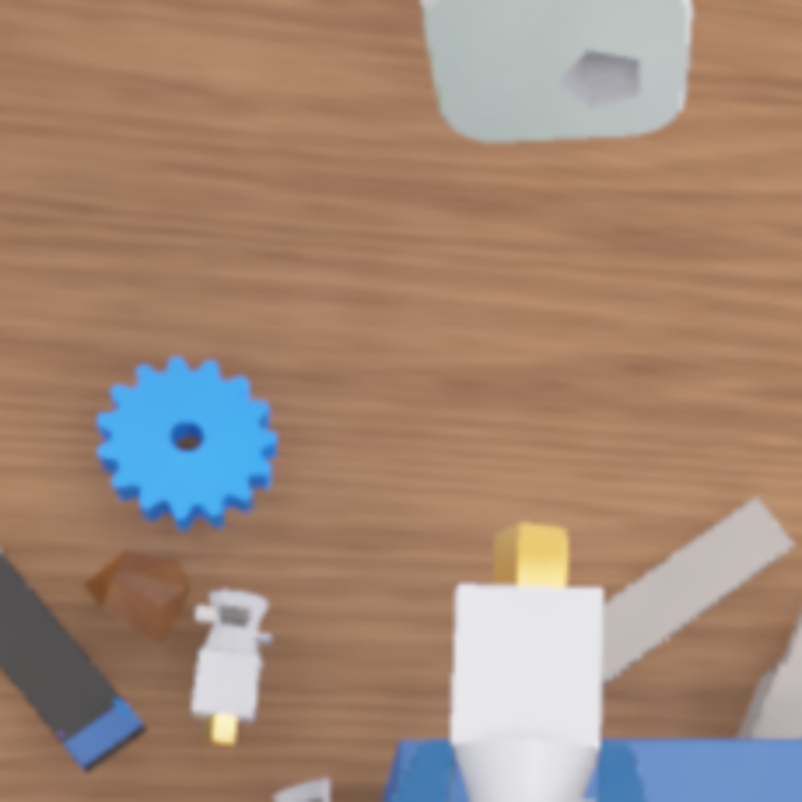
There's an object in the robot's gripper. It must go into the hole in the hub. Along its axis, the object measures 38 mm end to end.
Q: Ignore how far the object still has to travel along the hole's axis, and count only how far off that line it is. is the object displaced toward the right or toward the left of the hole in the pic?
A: toward the left
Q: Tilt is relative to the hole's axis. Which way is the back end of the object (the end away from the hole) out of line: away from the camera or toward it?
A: Away from the camera
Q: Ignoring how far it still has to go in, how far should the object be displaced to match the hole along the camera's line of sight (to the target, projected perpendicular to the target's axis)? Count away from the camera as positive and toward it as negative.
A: -6.5 mm
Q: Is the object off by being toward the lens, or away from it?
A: Away from the lens, 6.5 mm.
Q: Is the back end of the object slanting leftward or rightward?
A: It slants leftward.
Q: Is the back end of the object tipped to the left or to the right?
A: left
